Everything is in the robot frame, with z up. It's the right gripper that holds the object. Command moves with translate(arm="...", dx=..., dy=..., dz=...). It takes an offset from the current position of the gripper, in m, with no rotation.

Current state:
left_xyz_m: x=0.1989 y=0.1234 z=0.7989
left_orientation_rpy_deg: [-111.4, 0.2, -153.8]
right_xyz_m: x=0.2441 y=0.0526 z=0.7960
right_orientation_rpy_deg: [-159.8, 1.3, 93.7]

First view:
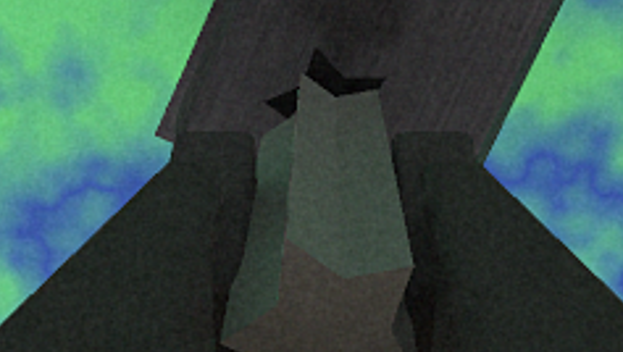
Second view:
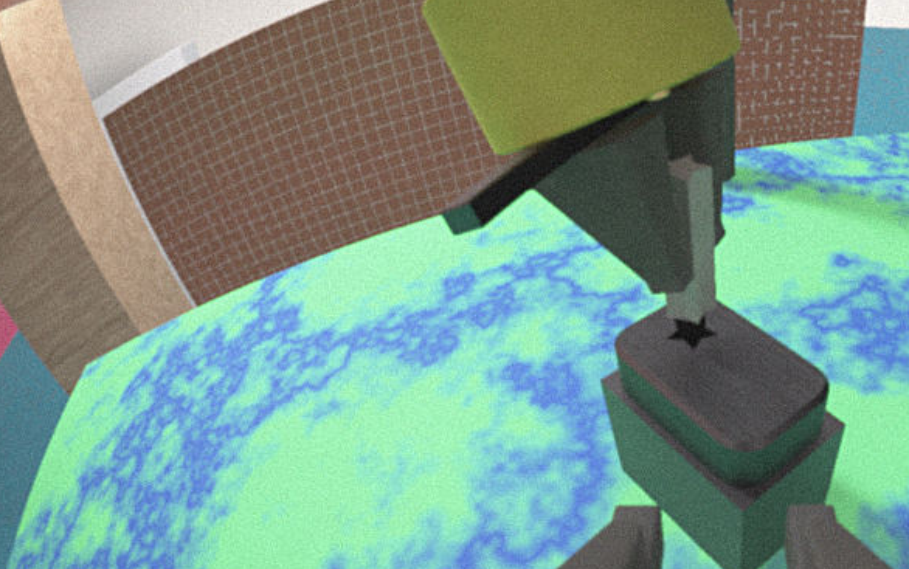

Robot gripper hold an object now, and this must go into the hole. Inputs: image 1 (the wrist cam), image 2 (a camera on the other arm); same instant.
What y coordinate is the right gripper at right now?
0.0526
